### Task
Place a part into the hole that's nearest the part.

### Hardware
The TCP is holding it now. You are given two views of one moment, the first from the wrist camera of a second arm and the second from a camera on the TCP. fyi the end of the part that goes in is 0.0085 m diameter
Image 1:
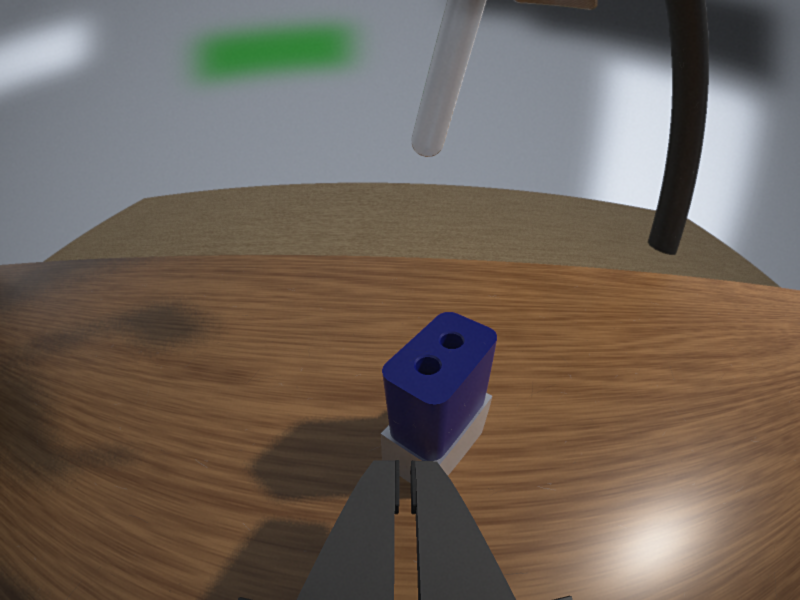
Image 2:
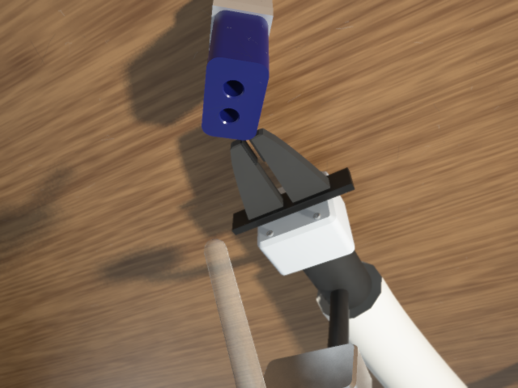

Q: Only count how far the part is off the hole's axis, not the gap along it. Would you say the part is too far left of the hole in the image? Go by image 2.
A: Yes
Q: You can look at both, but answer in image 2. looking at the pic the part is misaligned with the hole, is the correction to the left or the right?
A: to the right
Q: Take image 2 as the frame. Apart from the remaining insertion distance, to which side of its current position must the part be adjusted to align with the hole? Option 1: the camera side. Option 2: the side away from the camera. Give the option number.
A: 2
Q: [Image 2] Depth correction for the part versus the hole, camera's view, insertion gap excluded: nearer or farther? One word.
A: farther
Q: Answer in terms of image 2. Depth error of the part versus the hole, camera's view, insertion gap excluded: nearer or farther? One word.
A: nearer
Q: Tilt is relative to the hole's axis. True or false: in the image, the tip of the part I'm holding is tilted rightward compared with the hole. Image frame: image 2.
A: False
